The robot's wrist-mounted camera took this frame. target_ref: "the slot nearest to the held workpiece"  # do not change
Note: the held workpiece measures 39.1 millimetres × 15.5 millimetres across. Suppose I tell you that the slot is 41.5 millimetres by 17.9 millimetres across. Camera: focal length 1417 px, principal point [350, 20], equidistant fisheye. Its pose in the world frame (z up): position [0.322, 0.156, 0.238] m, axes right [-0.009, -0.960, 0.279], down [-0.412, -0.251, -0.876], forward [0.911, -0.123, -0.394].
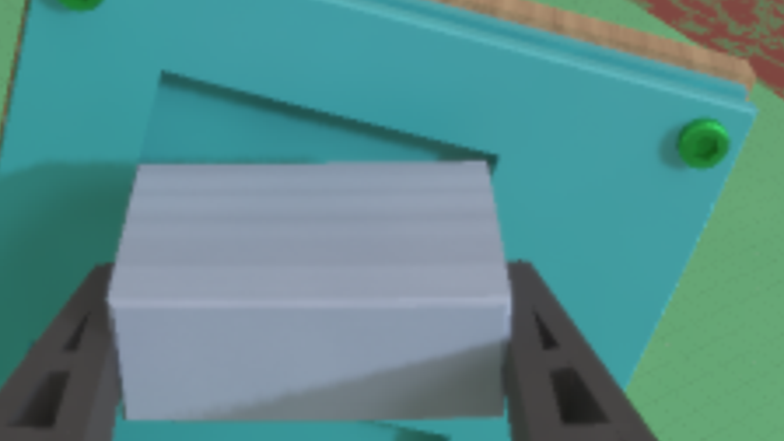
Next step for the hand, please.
Roll the held workpiece 17° clockwise, as seen from its tail end. Then guide it straight in.
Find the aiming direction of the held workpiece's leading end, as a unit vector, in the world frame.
[1.00, 0.00, 0.00]
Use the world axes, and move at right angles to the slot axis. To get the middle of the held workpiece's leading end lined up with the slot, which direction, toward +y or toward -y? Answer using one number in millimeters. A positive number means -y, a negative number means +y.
-0.3
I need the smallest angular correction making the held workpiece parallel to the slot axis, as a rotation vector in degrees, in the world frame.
[0, 0, 0]
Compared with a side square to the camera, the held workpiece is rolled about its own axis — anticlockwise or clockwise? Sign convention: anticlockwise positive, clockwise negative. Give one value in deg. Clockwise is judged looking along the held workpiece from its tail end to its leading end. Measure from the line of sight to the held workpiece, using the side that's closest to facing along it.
2
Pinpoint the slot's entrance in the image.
[313, 177]
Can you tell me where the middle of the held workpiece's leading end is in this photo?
[313, 219]
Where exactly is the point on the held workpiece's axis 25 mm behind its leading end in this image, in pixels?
[310, 352]
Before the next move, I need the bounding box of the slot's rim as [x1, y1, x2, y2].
[129, 70, 500, 274]
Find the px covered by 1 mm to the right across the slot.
8.3
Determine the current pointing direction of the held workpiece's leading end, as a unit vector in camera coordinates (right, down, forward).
[-0.01, -0.41, 0.91]
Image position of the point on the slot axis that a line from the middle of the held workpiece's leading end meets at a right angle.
[312, 214]
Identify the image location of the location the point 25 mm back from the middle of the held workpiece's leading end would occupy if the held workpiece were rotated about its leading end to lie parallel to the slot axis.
[310, 352]
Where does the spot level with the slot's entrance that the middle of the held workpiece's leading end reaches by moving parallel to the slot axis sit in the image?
[314, 181]
